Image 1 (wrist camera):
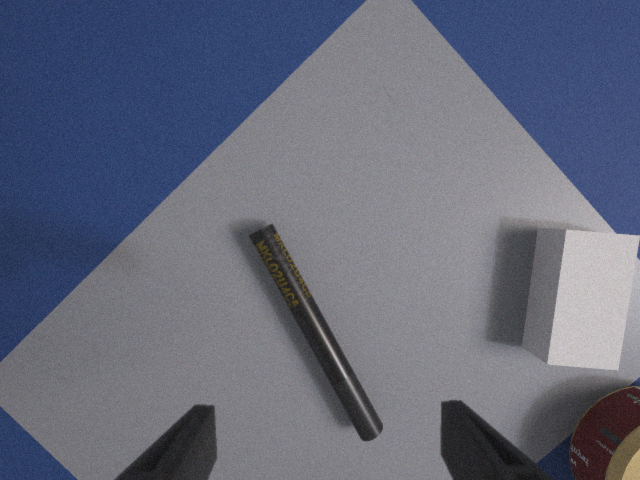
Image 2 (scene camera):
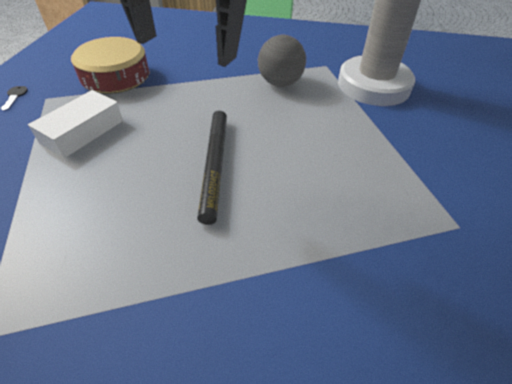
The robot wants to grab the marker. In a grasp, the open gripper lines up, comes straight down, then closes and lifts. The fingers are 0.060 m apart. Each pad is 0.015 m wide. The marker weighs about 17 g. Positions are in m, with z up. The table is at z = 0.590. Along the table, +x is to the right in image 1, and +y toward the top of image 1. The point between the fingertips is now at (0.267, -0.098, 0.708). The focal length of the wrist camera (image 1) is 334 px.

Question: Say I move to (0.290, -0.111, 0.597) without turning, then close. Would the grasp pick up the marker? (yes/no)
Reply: no
